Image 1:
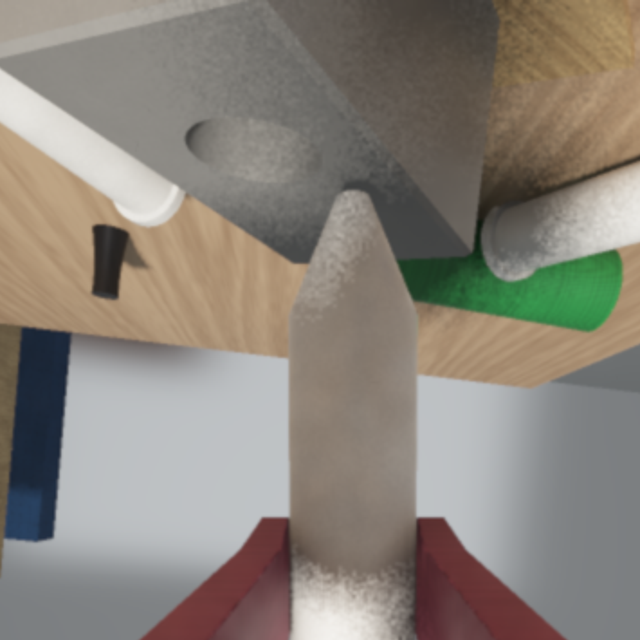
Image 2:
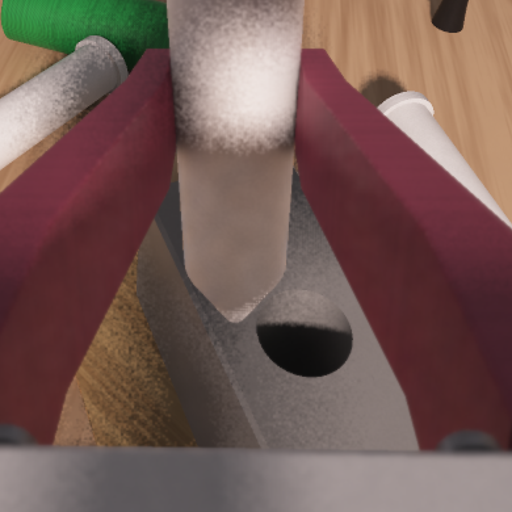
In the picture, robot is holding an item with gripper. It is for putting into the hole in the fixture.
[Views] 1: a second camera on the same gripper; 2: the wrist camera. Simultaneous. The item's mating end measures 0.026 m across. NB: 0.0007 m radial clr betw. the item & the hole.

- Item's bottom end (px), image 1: (352, 196)
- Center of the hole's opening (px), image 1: (254, 152)
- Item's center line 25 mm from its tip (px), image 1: (352, 325)
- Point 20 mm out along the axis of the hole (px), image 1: (244, 255)
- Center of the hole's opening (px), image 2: (304, 331)
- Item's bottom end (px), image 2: (235, 311)
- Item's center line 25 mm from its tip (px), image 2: (235, 254)
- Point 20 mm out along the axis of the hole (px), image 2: (317, 289)
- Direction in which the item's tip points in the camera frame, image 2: [0.02, 0.79, 0.62]
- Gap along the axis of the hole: 6 mm
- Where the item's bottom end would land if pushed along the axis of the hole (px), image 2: (232, 325)
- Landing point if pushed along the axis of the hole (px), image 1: (356, 163)

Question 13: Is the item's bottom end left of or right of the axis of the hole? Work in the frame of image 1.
Right

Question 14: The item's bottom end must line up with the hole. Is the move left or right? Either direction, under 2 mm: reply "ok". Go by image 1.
Left

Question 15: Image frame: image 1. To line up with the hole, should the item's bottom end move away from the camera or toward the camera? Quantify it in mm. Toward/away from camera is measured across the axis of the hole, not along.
2 mm away

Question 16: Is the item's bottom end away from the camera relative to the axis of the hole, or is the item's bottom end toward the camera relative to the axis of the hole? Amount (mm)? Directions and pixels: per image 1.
2 mm toward

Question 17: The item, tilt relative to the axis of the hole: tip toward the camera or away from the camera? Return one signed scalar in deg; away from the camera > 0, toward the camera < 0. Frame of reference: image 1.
0
